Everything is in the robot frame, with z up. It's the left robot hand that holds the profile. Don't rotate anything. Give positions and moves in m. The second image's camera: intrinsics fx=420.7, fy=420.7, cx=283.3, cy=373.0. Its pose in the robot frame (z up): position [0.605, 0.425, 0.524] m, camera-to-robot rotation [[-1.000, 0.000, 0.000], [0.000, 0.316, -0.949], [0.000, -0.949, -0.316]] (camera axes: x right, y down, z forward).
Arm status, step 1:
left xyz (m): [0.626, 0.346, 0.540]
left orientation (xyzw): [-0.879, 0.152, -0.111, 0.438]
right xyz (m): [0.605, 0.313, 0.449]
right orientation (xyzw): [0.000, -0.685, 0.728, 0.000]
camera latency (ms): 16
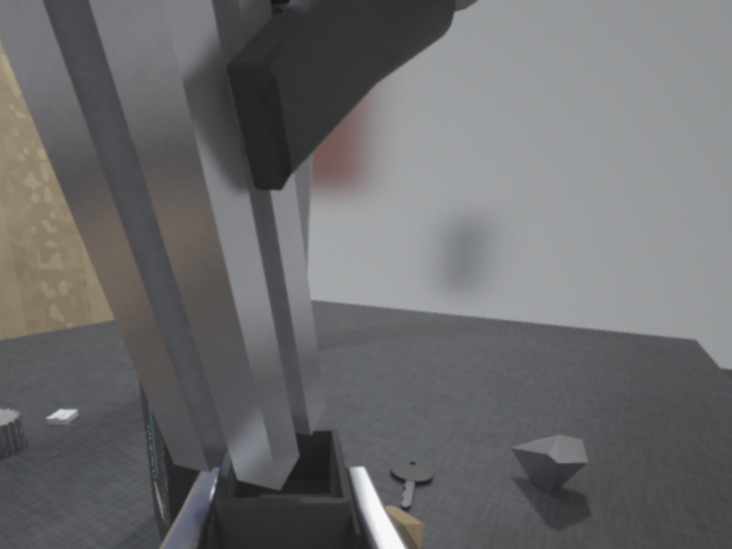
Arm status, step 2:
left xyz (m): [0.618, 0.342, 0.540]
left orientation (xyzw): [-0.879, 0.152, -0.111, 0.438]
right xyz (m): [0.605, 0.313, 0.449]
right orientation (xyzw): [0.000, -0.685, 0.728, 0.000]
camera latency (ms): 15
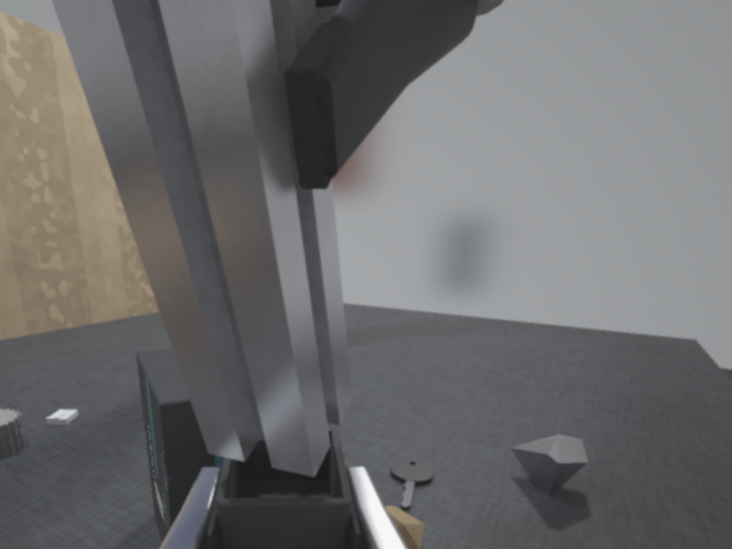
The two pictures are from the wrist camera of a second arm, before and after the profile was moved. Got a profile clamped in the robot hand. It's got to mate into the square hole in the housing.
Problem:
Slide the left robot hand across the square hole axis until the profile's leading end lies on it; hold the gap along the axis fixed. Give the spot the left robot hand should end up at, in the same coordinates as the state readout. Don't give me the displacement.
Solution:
[0.618, 0.342, 0.540]
